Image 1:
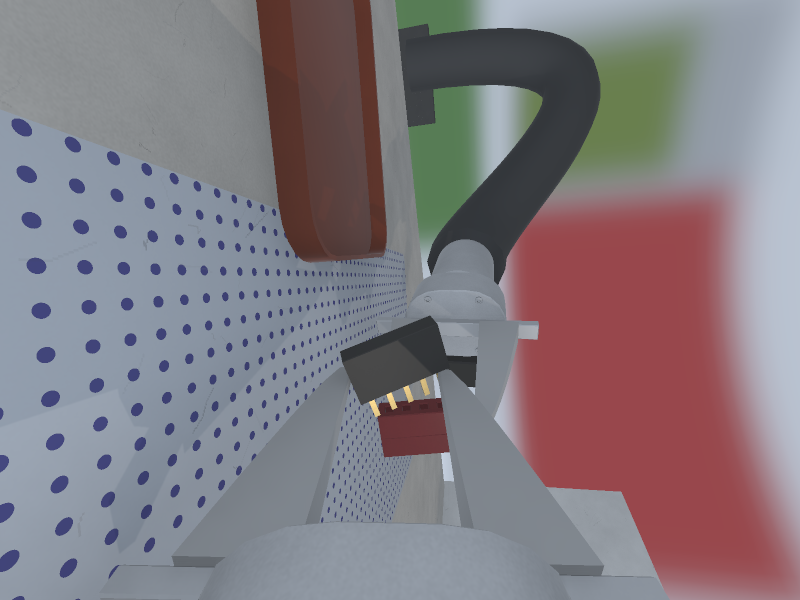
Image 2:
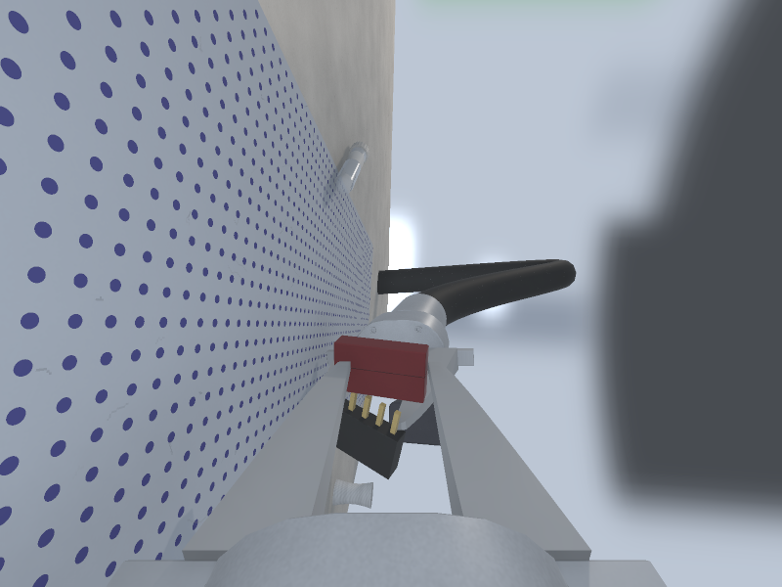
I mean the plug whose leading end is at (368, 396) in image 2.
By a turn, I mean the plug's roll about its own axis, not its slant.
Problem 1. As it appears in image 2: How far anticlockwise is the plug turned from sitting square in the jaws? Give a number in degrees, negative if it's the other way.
-16.1
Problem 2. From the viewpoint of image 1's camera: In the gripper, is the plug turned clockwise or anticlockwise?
anticlockwise
